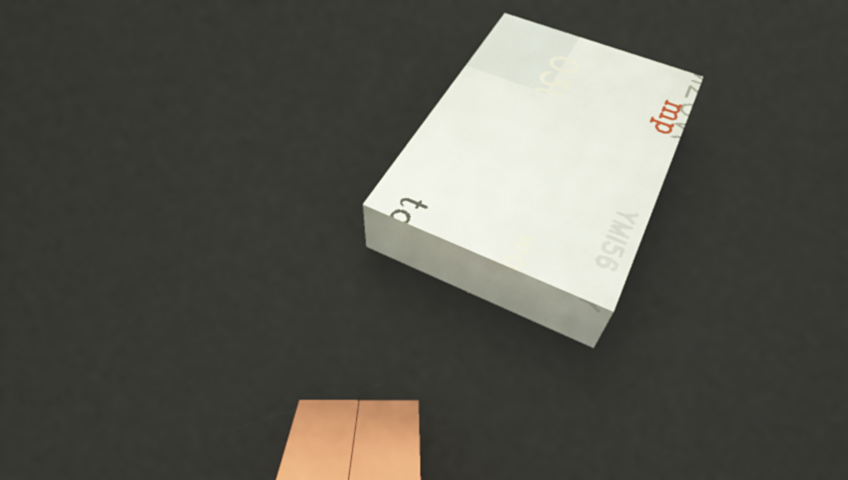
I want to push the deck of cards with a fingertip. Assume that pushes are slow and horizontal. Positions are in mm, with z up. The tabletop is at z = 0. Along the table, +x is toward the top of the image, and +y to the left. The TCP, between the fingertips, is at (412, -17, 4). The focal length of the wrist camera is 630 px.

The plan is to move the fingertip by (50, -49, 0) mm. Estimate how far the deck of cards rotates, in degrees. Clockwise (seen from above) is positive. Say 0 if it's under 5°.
-21

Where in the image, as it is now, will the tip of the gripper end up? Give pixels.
(554, 236)

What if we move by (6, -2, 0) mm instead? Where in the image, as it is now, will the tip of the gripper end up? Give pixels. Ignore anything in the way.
(368, 391)
